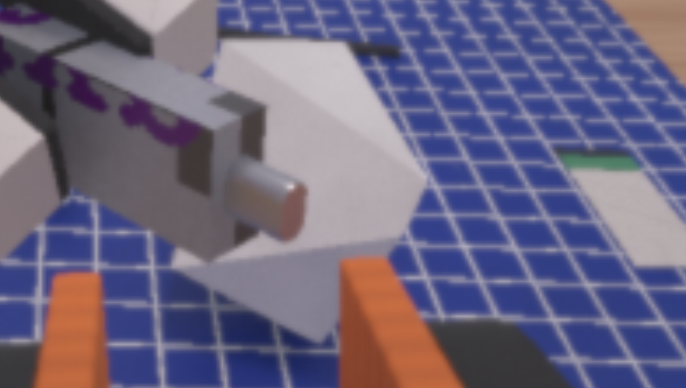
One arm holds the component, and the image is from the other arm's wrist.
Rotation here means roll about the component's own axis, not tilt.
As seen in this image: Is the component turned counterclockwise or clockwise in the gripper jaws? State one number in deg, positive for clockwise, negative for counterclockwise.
25

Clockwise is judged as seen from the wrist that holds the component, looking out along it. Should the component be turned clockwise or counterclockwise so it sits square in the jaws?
clockwise
